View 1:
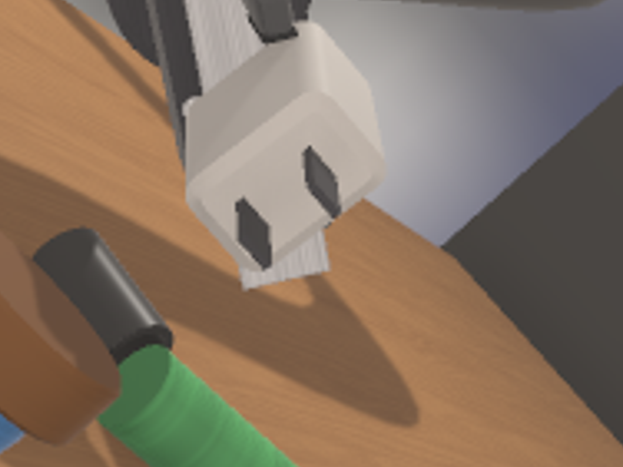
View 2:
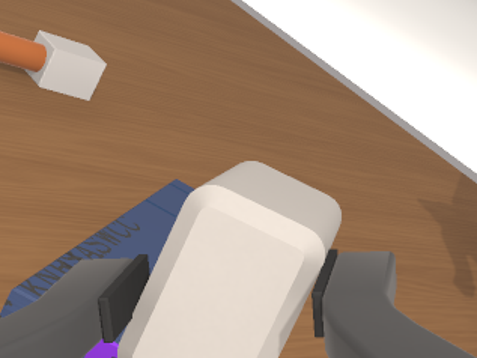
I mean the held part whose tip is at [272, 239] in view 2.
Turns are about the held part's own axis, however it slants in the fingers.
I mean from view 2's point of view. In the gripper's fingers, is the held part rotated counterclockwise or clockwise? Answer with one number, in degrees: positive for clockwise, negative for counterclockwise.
+28

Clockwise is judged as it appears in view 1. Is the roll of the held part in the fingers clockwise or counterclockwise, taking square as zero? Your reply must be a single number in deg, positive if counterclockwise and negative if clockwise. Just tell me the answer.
+28

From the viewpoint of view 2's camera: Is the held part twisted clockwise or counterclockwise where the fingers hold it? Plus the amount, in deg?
28 degrees clockwise
